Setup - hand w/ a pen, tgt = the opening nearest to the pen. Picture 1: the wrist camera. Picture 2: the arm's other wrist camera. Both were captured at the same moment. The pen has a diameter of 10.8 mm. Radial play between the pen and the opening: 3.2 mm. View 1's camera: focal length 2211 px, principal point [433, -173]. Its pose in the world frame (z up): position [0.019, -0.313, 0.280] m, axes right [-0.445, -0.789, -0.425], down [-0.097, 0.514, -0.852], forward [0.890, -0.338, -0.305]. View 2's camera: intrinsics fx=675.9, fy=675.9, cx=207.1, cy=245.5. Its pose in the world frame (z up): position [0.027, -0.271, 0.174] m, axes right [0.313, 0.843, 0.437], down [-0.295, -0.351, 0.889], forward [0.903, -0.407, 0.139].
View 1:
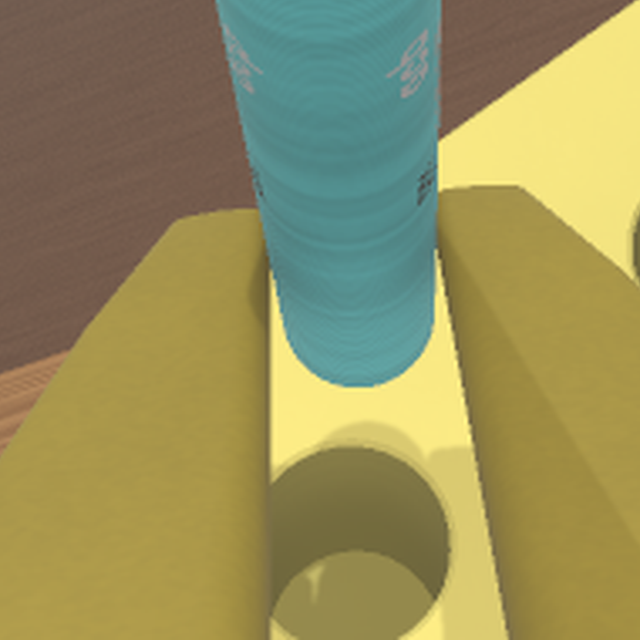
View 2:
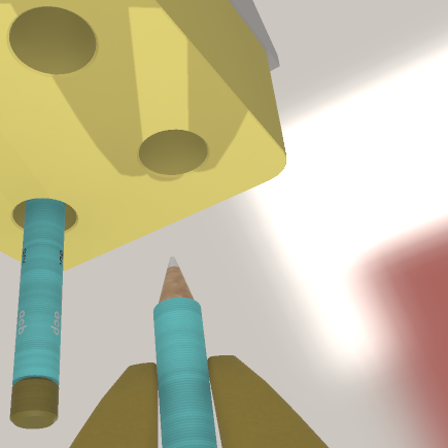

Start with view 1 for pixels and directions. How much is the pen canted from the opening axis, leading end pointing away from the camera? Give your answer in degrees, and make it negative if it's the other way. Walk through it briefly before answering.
If it were straight, the pen would be seen about 19° from end-on
It's seen about 14° from end-on
Its back end leans 19 - 14 = 5° towards the camera, so its leading end points away from the camera
Final answer: 5
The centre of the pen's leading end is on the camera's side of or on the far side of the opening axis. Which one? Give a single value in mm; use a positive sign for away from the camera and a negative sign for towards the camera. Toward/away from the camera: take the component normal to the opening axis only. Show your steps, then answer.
View 1: leading end at [363, 364], opening at [349, 545]
View 2: leading end at [172, 257], opening at [173, 154]
Let g be the gap along the axis, d the offset away from view 1's camera, and s the offset to the right in view 1
s ≈ 1.8 mm
In view 1 it looks 13.1 mm out along the axis: 0.25 g + 0.97 d - 0.02 s = 13.1
In view 2 it looks 24.3 mm out along the axis: 0.76 g + 0.65 d - 0.03 s = 24.3
Solving: g = 26.2 mm, d = 6.8 mm
Final answer: 6.8
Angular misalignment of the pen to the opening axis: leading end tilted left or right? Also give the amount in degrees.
1° right
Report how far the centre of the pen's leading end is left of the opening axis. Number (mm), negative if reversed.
-1.8
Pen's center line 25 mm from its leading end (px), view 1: [355, 270]
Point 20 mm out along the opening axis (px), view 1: [344, 479]
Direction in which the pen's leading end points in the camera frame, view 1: [0.00, 0.47, 0.88]
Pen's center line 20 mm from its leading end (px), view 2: [179, 330]
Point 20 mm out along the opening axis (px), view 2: [178, 219]
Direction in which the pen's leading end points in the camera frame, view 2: [-0.10, -0.79, 0.60]
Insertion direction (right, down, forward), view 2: [-0.09, -0.84, 0.54]
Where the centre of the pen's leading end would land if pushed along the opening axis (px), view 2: [166, 172]
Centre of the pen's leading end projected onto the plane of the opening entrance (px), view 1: [366, 462]
